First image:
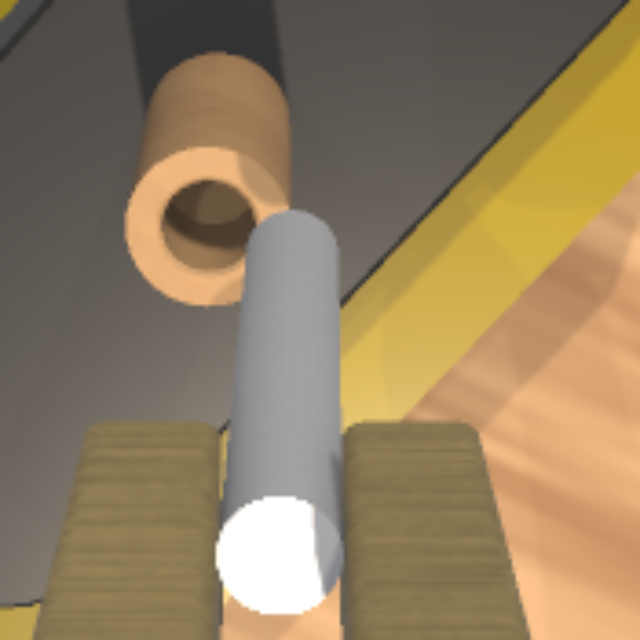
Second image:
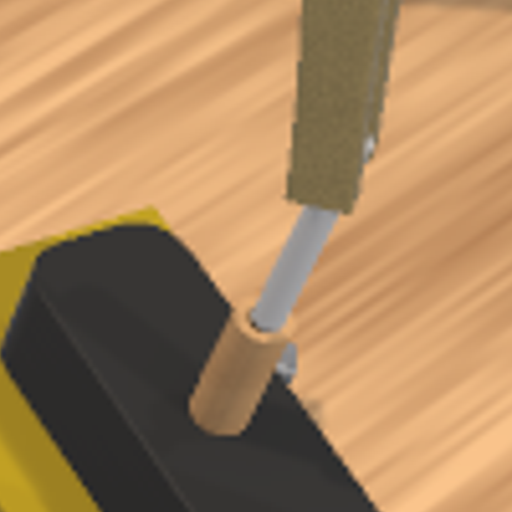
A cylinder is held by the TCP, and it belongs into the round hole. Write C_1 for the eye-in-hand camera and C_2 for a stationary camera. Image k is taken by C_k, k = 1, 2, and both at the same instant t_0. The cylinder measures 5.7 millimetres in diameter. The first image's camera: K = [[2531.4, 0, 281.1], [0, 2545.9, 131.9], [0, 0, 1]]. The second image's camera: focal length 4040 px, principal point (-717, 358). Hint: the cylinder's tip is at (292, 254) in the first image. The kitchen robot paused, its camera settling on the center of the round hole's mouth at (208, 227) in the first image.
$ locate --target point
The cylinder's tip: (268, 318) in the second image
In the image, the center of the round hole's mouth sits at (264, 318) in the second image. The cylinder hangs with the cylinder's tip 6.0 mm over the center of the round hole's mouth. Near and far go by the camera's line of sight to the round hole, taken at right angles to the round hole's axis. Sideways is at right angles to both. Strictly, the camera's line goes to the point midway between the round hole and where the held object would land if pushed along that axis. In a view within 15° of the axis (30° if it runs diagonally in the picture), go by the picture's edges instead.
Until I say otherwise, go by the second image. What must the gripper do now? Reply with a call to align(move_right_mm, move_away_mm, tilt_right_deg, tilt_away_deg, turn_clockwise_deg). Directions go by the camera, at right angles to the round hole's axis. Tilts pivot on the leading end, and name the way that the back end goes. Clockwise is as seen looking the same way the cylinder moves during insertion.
align(-0.5, 5.3, 0, -1, 0)
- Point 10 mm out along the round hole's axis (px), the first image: (203, 276)
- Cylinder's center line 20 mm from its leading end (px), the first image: (287, 367)
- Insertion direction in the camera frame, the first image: [0.00, -0.26, 0.97]
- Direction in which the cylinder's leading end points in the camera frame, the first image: [0.02, -0.26, 0.97]
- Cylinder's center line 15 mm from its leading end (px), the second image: (296, 260)
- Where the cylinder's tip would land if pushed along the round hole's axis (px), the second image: (257, 340)
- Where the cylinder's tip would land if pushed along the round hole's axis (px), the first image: (291, 225)
